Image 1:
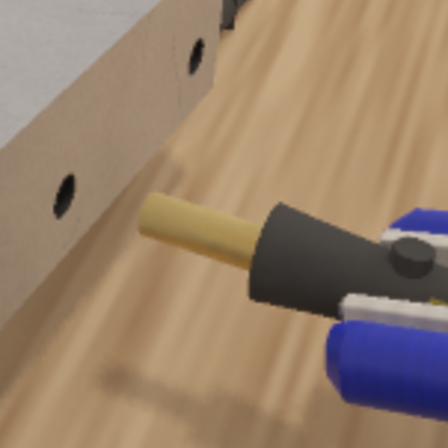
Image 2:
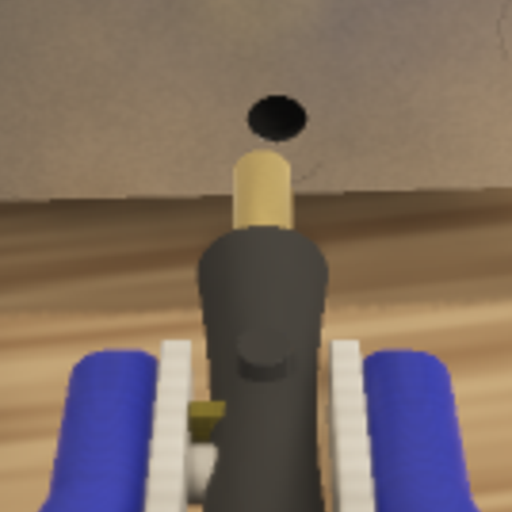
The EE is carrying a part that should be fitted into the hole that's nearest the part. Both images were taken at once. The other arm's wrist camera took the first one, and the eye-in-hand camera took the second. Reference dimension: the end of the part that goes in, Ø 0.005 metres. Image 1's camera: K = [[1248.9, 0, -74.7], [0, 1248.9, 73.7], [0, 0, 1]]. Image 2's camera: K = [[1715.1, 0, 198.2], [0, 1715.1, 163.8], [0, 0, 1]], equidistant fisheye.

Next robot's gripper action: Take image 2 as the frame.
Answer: Move the part 1.4 mm right and 2.5 mm to the far side. Then slide it straight in.
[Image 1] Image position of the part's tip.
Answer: (147, 213)
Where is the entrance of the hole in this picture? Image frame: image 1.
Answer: (65, 196)
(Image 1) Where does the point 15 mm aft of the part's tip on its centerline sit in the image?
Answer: (282, 256)
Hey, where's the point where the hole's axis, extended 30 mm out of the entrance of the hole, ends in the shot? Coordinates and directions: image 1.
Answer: (325, 284)
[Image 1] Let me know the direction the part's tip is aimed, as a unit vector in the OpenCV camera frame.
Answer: [-0.84, -0.24, 0.49]
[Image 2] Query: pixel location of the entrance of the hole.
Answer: (277, 119)
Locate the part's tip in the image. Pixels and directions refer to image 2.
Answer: (261, 171)
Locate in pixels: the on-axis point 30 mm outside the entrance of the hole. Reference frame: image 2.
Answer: (282, 352)
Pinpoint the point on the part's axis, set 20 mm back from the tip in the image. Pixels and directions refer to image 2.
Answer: (263, 332)
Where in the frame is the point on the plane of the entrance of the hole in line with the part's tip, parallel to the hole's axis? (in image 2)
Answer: (260, 97)
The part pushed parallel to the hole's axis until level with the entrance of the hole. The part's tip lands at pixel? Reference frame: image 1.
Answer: (60, 184)
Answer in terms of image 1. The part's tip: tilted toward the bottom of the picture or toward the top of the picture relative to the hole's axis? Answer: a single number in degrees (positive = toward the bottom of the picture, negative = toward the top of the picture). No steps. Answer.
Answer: 1
